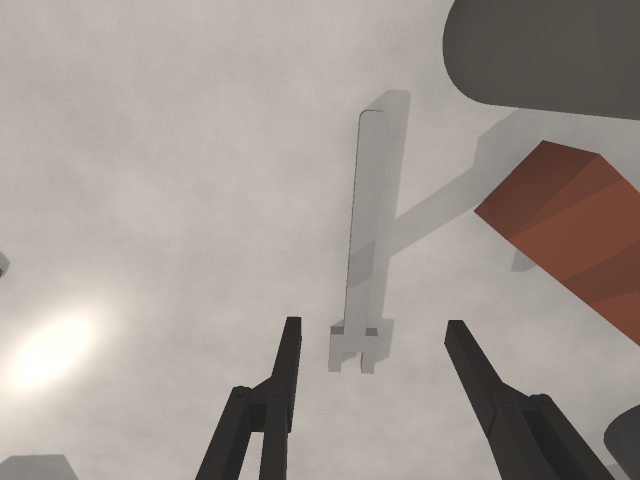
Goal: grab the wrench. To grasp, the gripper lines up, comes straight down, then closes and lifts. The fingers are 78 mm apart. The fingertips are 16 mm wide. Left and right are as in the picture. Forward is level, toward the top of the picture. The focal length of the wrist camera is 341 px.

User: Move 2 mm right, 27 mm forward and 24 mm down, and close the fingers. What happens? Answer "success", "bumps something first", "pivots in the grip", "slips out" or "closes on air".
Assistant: success
